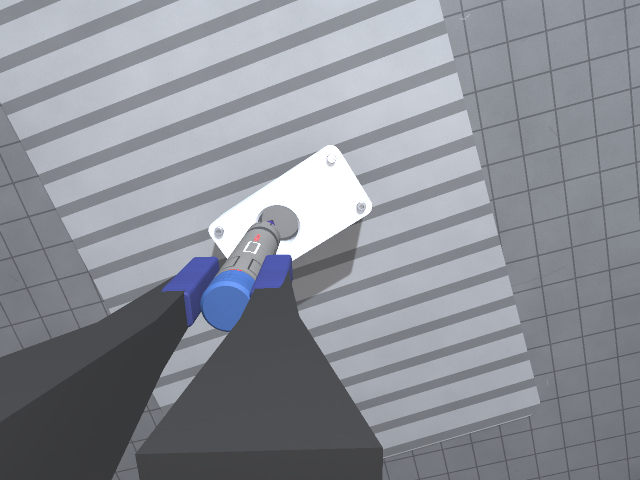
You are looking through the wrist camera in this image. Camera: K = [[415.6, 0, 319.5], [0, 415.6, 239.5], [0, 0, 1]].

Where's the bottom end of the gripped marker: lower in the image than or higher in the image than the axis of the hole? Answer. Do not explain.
Higher
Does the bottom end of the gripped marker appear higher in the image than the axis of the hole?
Yes
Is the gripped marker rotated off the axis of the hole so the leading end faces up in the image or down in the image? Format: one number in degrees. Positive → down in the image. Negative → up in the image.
0
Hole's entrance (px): (277, 227)
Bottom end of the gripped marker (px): (272, 221)
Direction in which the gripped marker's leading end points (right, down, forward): [0.00, -0.26, 0.97]
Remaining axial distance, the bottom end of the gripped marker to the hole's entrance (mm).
Unclear when looking along the axis: roughly 0 to 13 mm. A side view would help.
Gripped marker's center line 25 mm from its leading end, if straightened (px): (266, 232)
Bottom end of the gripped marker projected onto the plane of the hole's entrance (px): (272, 220)
